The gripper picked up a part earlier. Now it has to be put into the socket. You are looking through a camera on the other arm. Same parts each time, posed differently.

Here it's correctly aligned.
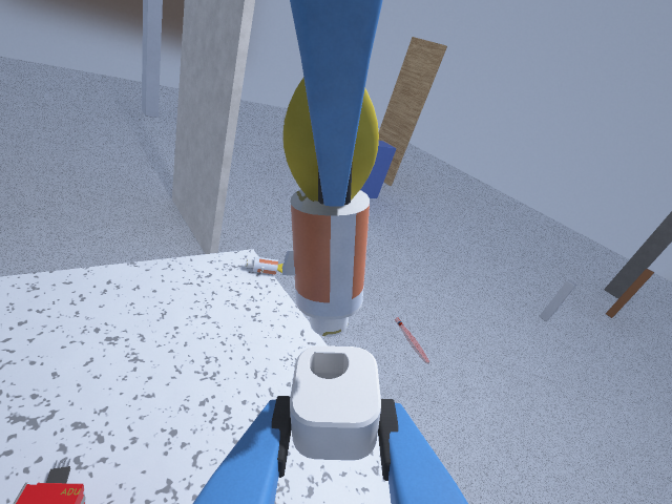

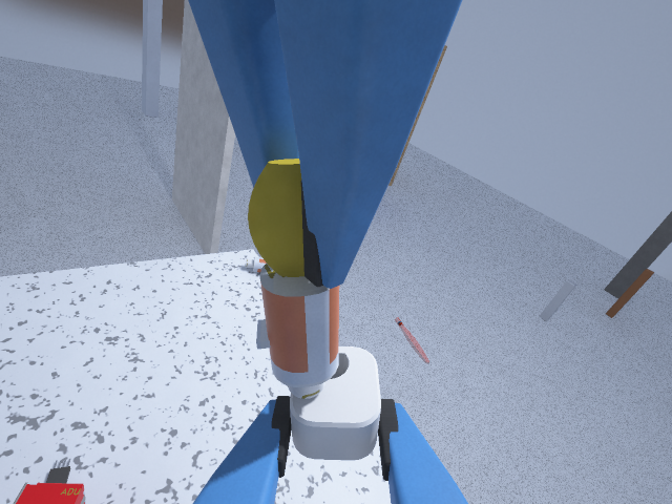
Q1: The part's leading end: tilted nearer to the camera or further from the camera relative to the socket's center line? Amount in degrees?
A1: 0°
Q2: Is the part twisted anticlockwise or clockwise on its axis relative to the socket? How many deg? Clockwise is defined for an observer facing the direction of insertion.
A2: Anticlockwise, 9°
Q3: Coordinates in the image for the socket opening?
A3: (328, 362)
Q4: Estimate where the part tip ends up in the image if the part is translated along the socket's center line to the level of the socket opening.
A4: (306, 386)
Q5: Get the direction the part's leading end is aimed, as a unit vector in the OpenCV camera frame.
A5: [-0.01, 0.86, 0.51]

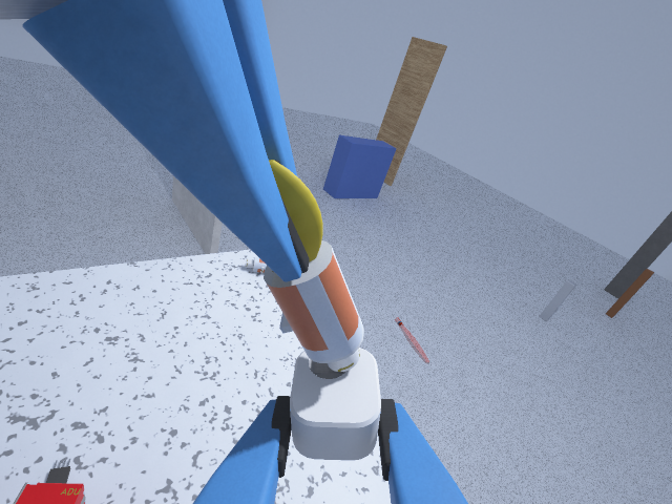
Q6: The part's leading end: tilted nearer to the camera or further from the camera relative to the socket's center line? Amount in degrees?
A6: Further, 4°
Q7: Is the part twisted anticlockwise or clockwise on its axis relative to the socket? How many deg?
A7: 0°
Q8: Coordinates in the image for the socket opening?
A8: (328, 362)
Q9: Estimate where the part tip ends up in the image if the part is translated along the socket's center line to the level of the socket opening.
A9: (343, 362)
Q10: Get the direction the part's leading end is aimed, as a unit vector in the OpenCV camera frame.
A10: [0.31, 0.78, 0.54]

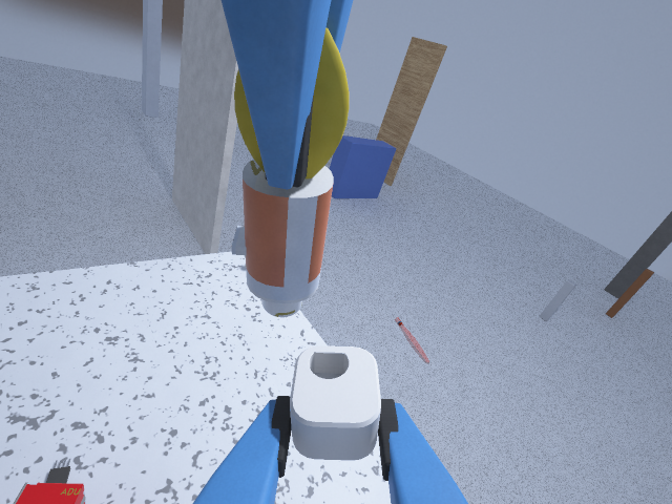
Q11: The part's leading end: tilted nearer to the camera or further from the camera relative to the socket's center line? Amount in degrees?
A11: Further, 9°
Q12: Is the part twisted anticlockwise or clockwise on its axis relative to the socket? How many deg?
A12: Anticlockwise, 5°
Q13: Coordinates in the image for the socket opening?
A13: (328, 362)
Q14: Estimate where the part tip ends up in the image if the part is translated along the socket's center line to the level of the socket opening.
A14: (287, 364)
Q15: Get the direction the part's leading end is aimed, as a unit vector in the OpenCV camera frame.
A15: [-0.13, 0.77, 0.63]

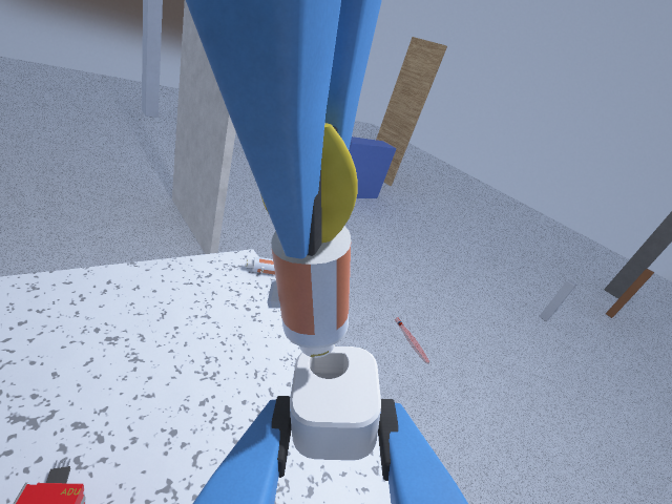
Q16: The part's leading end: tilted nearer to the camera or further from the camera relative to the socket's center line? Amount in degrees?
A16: Further, 7°
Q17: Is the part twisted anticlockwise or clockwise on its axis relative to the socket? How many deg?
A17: Anticlockwise, 1°
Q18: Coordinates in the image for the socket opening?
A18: (328, 362)
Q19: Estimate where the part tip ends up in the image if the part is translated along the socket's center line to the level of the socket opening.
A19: (317, 362)
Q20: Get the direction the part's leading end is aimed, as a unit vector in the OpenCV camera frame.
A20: [0.00, 0.78, 0.62]

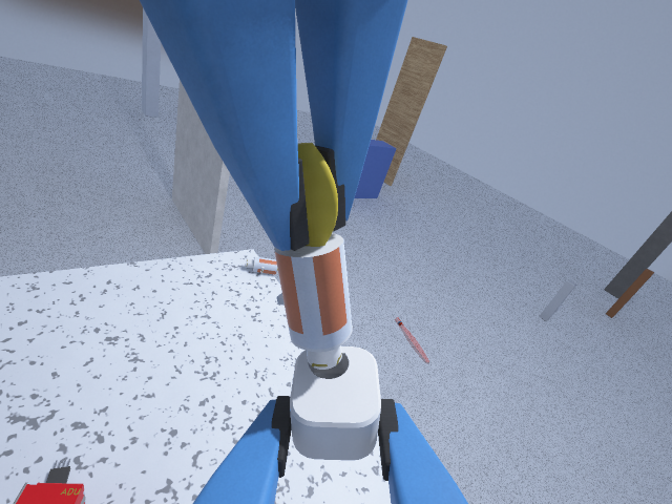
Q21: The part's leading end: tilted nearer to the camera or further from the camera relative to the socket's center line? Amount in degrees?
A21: Nearer, 9°
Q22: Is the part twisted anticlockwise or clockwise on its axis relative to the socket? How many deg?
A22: Clockwise, 28°
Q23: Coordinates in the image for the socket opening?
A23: (328, 362)
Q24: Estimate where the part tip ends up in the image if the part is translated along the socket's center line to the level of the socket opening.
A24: (324, 360)
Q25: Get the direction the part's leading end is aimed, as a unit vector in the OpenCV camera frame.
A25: [0.10, 0.92, 0.38]

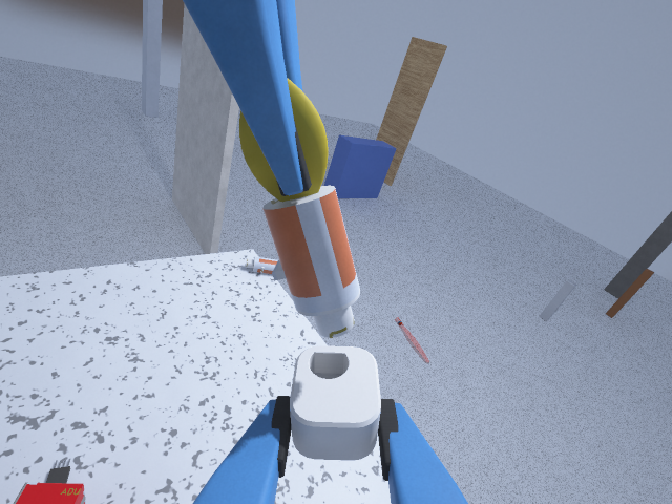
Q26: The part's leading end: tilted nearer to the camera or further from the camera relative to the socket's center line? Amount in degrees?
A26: Nearer, 10°
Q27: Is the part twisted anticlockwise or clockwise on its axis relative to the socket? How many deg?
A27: 0°
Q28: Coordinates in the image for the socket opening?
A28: (328, 362)
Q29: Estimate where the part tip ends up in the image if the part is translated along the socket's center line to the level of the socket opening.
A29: (335, 365)
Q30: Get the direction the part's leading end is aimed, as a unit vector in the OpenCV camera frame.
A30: [0.24, 0.91, 0.35]

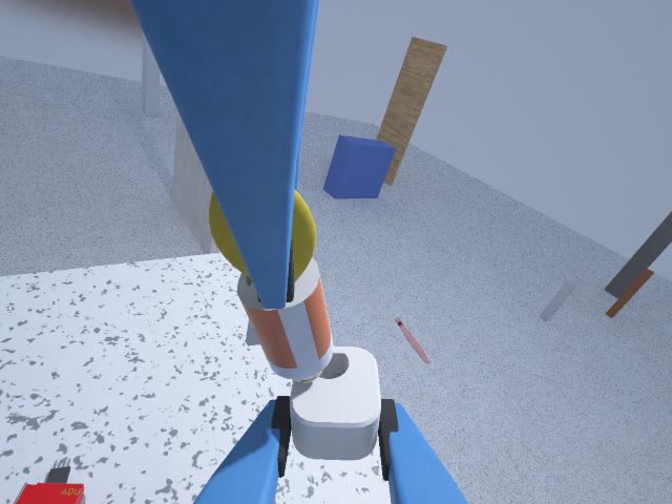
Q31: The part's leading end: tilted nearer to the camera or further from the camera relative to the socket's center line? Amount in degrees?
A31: Further, 11°
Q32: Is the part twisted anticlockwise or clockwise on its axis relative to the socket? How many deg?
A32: Anticlockwise, 4°
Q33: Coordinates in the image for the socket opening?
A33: (328, 362)
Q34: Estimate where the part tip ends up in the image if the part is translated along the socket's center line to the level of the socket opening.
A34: (306, 373)
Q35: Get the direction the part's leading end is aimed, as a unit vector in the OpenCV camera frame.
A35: [0.10, 0.73, 0.67]
